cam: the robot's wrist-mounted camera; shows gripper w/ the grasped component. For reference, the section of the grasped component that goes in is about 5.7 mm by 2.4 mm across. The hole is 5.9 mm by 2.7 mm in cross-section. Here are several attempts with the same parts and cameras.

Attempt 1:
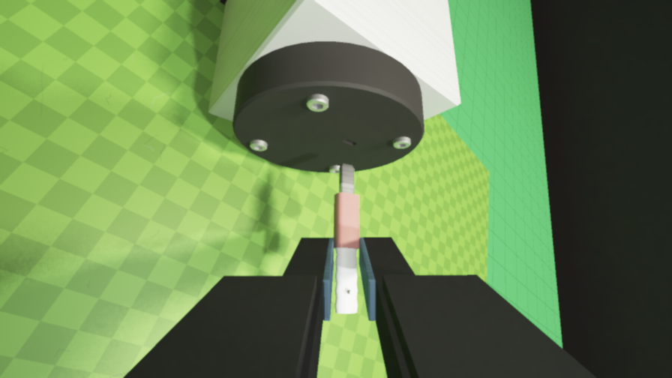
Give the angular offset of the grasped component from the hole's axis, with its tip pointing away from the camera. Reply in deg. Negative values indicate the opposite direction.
0
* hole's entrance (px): [349, 142]
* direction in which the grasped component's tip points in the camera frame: [0.01, -0.96, 0.29]

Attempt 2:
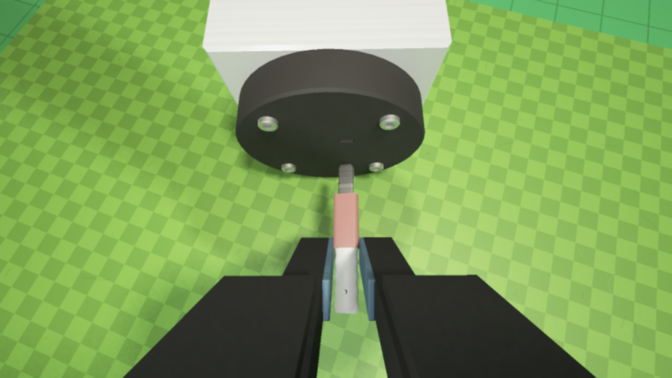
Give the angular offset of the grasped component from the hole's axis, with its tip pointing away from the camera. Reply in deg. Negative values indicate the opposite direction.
0
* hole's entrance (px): [346, 140]
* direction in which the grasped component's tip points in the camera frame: [0.01, -0.95, 0.30]

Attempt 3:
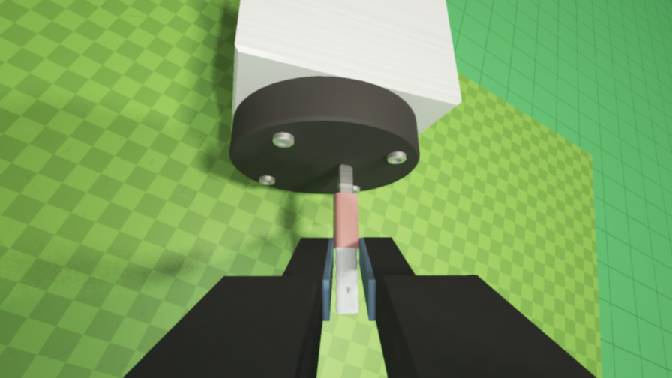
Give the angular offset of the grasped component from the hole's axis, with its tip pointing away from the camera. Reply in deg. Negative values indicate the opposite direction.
0
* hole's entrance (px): [345, 165]
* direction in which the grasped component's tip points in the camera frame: [0.00, -0.95, 0.31]

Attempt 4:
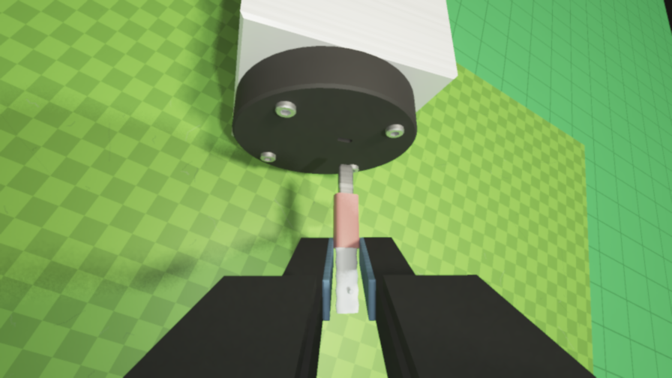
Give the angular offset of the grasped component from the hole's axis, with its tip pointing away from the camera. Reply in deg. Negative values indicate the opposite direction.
0
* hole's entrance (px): [344, 140]
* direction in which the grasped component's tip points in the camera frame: [0.00, -0.95, 0.31]

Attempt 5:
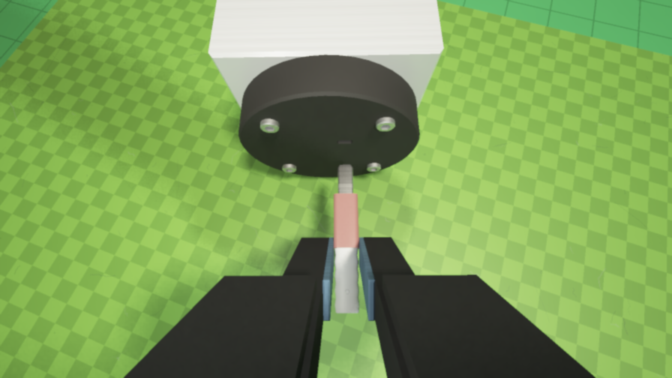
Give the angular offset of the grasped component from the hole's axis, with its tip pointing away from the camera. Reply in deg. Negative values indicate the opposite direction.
0
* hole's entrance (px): [344, 141]
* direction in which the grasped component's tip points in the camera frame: [0.00, -0.95, 0.31]

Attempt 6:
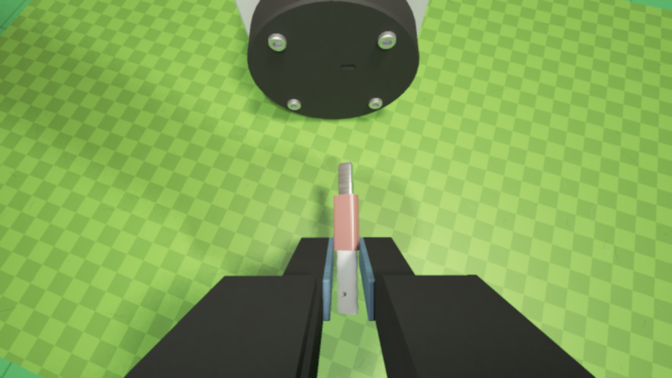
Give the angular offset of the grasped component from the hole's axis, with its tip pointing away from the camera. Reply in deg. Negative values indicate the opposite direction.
-10
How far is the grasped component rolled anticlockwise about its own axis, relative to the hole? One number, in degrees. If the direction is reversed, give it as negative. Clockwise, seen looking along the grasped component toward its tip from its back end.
30
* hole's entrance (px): [348, 67]
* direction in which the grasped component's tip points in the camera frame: [-0.01, -0.99, 0.14]

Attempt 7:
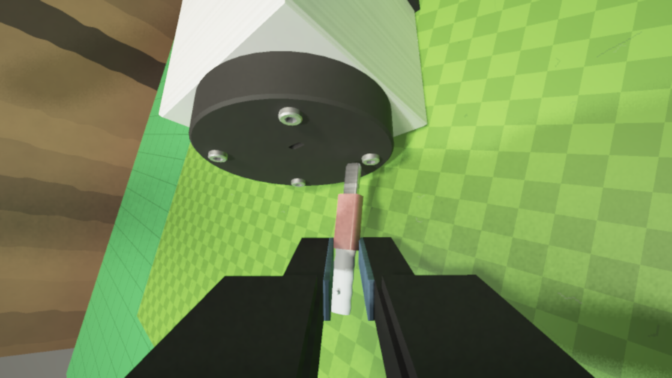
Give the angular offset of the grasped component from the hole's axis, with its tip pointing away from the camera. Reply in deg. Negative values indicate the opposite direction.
-7
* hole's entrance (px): [296, 146]
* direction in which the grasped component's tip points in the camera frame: [0.10, -0.97, 0.20]

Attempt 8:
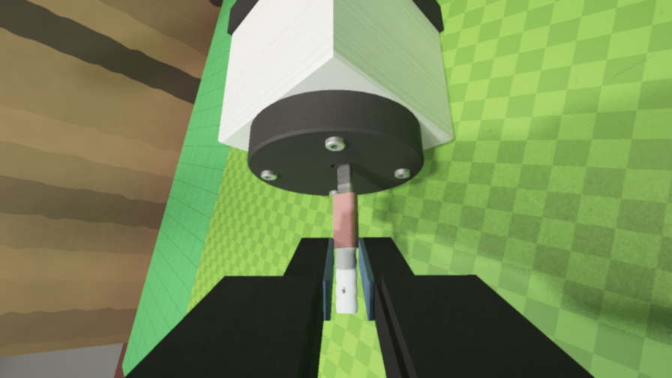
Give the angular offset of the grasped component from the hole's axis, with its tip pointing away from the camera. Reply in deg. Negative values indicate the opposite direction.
0
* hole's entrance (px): [337, 165]
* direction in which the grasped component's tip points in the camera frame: [0.00, -0.95, 0.31]
